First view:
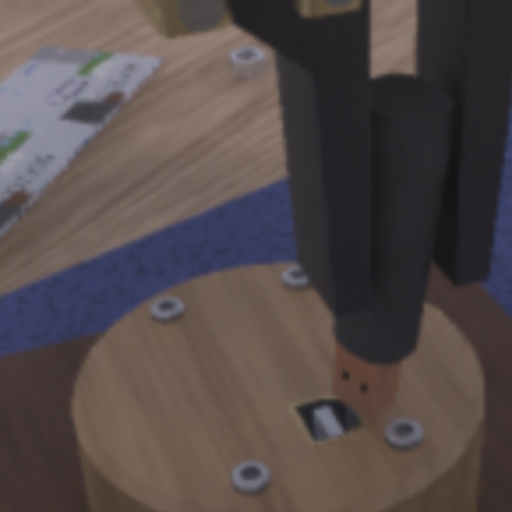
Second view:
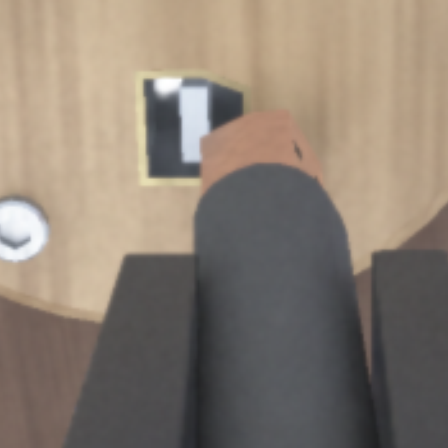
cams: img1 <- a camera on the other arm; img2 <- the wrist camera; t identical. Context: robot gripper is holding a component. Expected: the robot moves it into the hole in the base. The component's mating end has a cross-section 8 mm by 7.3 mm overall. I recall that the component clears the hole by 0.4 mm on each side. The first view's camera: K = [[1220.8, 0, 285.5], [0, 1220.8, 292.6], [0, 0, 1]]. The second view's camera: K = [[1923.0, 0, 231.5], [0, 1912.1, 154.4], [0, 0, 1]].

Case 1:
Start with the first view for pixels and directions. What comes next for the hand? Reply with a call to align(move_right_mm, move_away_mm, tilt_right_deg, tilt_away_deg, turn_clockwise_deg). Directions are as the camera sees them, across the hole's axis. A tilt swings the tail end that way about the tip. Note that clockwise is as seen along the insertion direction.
align(-5.7, -1.1, -5, 6, 28)
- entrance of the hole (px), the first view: (329, 417)
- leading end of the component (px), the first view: (367, 396)
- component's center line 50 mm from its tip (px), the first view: (404, 109)
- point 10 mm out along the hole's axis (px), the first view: (327, 365)
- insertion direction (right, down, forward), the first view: [0.04, 0.81, 0.58]
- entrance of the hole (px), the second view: (194, 128)
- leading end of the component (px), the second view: (263, 154)
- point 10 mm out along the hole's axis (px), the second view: (189, 172)
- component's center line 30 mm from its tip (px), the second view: (281, 366)
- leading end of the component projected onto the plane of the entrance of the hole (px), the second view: (264, 140)
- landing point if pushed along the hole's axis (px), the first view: (367, 412)

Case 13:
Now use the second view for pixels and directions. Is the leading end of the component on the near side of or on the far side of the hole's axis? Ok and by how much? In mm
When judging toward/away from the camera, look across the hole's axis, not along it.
far side, 0.7 mm

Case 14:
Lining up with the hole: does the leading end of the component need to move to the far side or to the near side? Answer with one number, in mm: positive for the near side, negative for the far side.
0.7

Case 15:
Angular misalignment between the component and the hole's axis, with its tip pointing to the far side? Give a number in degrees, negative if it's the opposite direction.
-7

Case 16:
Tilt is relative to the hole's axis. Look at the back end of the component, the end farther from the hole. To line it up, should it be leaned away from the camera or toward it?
Toward it
